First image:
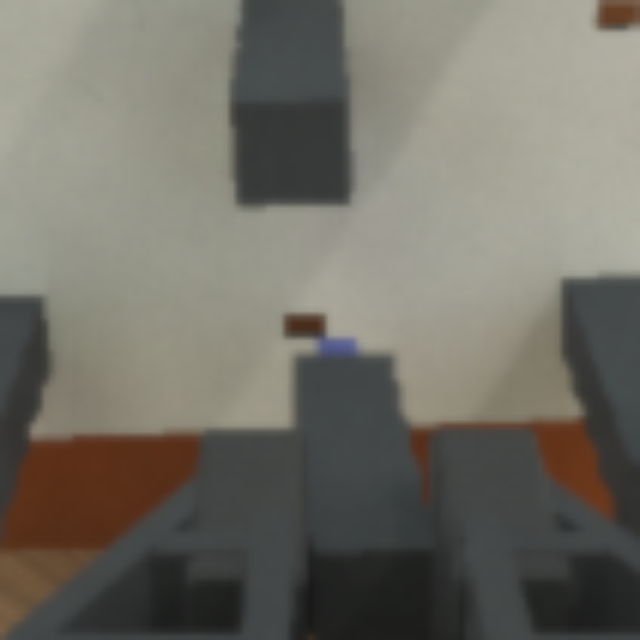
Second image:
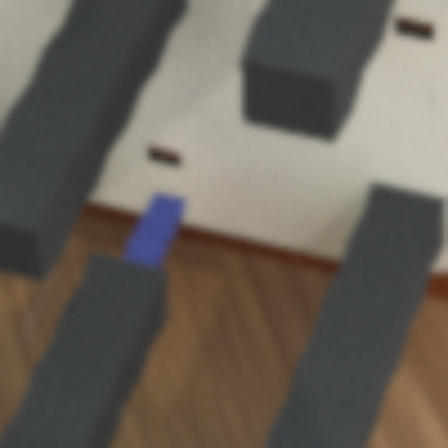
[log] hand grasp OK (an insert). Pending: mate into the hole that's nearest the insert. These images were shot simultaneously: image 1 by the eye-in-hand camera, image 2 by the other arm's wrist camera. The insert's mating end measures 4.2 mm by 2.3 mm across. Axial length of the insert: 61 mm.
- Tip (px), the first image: (336, 349)
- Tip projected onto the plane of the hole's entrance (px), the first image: (335, 324)
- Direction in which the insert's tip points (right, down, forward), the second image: [0.28, -0.69, 0.67]

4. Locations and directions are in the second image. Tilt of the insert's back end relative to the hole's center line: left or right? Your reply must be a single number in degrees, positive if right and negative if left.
0

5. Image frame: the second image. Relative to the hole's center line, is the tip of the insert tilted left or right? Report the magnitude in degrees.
0 deg
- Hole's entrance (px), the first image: (304, 326)

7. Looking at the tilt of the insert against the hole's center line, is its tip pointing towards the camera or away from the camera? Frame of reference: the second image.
Away
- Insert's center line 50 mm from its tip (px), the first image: (364, 544)

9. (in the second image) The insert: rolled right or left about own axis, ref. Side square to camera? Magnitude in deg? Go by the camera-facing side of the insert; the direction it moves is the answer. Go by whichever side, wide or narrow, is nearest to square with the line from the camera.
Can't tell exactly from this view: somewhere between 47 deg left and 5 deg right. A closer look or another angle would help.
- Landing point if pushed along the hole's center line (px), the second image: (188, 162)

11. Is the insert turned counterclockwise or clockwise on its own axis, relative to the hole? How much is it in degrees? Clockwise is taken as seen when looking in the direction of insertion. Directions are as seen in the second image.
Can't tell exactly from this view: probably between 19 deg clockwise and 20 deg counterclockwise. A closer look or another angle would help.
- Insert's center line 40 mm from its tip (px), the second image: (59, 435)

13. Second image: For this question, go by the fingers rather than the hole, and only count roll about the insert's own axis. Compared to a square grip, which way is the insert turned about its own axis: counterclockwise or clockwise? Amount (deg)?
Hard to tell from this view: probably between 12 deg clockwise and 27 deg counterclockwise. I'd look again from closer, or from another side.
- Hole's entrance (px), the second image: (164, 156)

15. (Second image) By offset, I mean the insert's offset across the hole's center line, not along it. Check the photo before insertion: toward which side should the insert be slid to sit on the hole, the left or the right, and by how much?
The left, 3.1 mm
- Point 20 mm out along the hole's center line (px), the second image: (108, 269)
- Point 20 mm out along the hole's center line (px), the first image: (304, 399)
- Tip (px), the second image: (170, 201)

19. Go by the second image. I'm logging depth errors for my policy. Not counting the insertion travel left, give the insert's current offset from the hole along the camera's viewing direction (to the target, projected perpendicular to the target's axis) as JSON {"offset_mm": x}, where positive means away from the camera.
{"offset_mm": -1.2}

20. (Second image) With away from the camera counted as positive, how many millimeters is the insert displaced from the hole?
-1.2 mm
